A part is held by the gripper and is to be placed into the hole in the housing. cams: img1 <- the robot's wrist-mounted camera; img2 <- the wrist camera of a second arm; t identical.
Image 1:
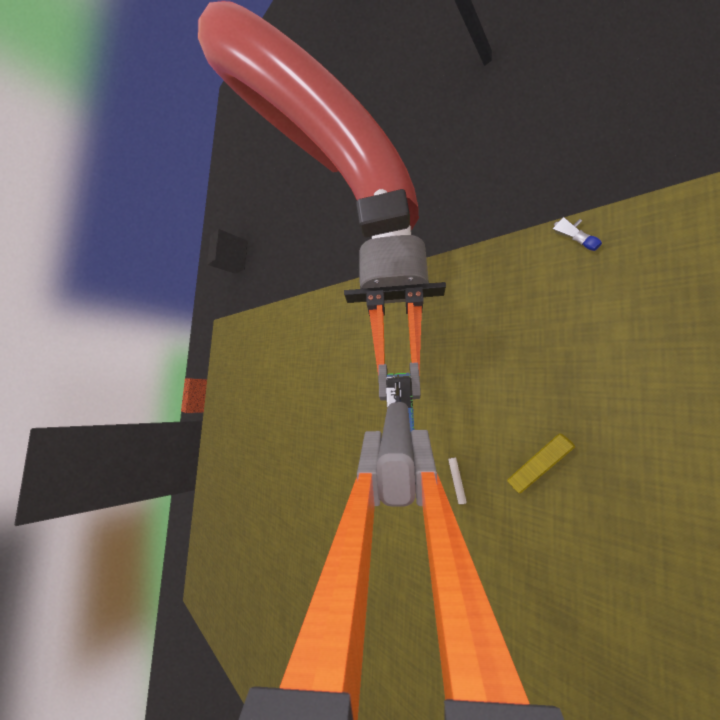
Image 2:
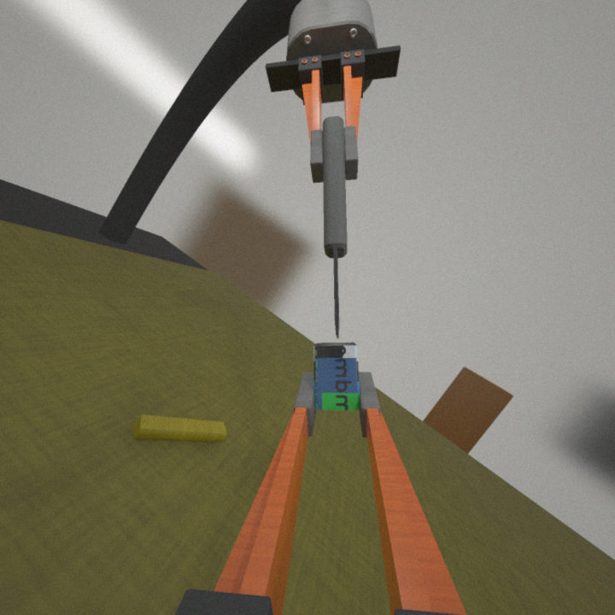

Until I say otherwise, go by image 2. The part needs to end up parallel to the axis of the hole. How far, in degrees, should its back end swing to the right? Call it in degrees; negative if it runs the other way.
0

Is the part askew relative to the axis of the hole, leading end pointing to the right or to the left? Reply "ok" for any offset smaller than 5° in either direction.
ok

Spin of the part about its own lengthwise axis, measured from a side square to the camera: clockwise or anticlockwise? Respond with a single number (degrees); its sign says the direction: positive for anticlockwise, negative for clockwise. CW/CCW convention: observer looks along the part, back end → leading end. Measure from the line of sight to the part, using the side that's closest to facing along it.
-1
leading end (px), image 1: x=398, y=400
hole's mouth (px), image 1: x=398, y=399
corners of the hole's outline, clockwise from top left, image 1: x=395, y=382, x=399, y=382, x=401, y=416, x=397, y=416
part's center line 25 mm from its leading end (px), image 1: x=398, y=407
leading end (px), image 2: x=337, y=337
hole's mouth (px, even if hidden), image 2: x=338, y=343
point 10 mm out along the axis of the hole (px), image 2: x=337, y=326
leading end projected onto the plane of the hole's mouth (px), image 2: x=337, y=343
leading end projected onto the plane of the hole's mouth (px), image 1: x=398, y=399
